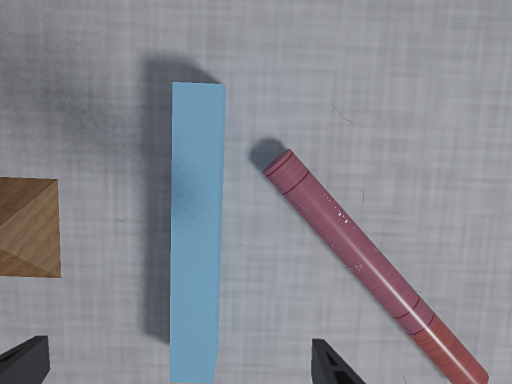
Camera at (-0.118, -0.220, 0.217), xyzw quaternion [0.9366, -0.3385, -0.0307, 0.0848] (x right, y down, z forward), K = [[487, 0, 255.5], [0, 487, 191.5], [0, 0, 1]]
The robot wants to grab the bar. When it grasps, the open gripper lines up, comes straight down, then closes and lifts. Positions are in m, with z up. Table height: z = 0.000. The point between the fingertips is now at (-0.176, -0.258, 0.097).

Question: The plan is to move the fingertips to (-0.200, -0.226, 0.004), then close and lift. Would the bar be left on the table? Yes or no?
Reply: Yes

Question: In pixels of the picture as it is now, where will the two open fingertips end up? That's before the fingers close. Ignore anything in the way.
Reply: (48, 230) and (203, 232)
